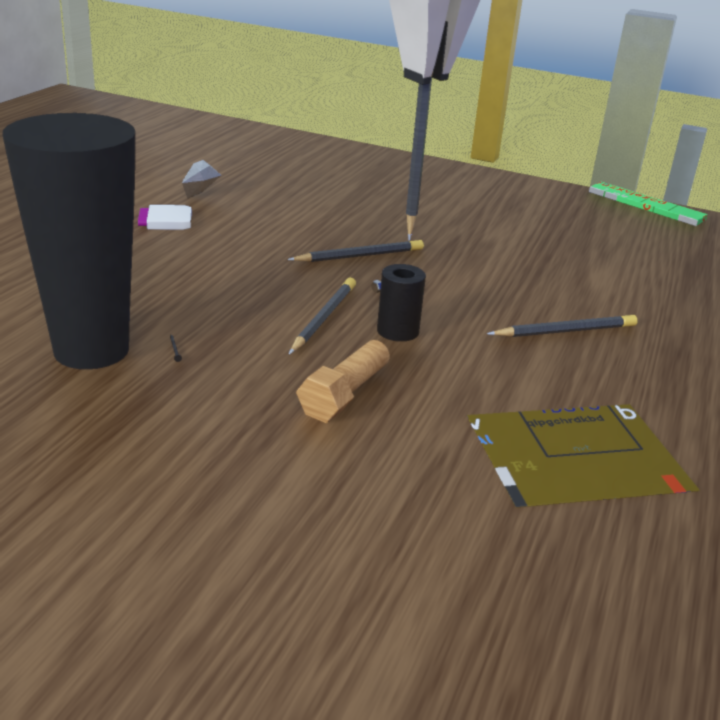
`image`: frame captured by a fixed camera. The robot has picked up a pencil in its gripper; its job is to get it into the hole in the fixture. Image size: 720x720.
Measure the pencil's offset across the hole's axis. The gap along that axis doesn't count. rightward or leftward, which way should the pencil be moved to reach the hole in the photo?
leftward
